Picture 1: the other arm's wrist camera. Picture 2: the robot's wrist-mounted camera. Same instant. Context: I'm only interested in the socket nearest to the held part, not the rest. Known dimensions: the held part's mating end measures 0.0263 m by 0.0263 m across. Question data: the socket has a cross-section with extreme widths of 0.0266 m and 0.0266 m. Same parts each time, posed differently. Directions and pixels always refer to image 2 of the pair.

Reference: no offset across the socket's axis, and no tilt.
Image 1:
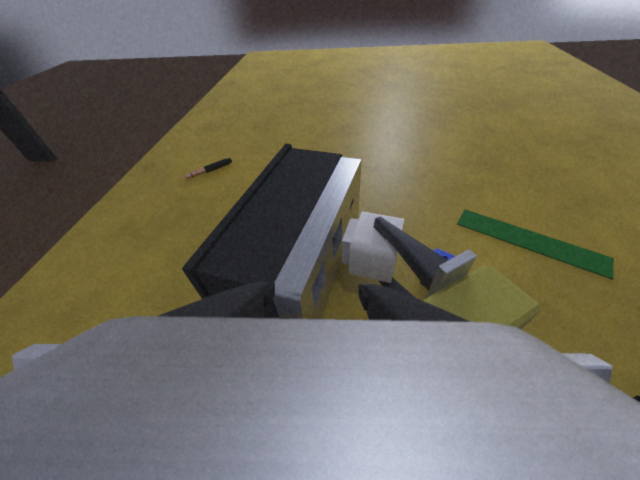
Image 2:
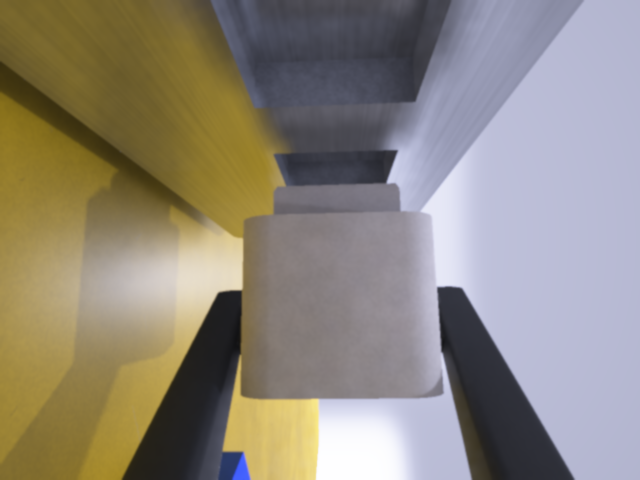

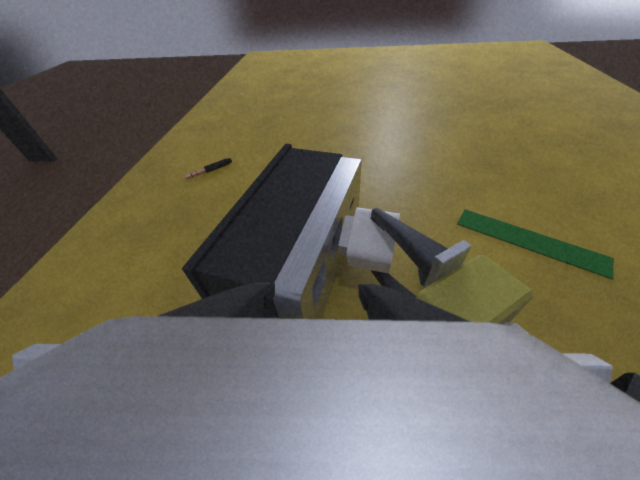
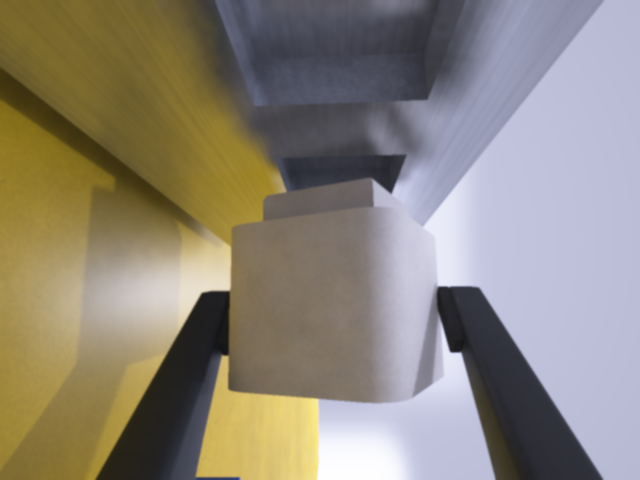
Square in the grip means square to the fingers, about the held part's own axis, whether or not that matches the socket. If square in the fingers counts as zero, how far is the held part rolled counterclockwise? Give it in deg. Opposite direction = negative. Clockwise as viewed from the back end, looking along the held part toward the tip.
25
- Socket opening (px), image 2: (340, 179)
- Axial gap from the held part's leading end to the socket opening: 3.6 mm

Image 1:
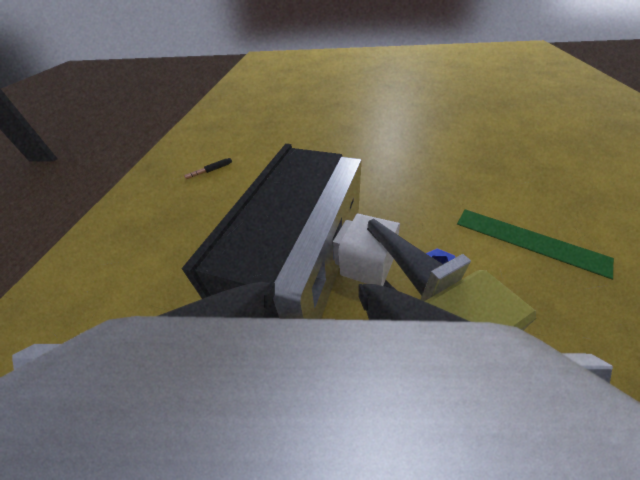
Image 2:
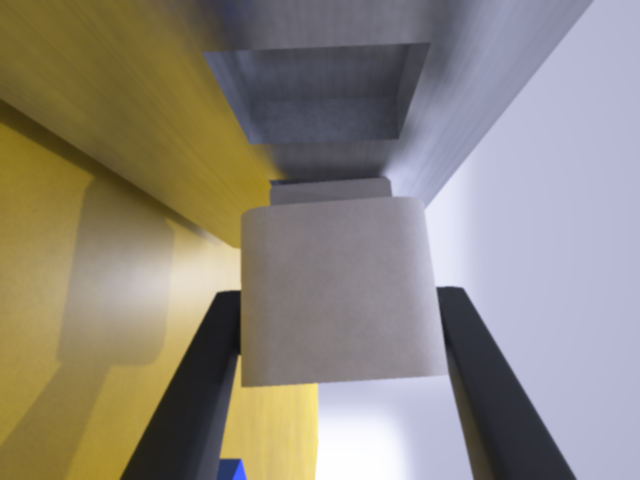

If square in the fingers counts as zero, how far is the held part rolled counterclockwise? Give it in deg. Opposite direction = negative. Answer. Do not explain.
0
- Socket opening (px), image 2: (328, 195)
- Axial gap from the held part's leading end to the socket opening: 3.2 mm
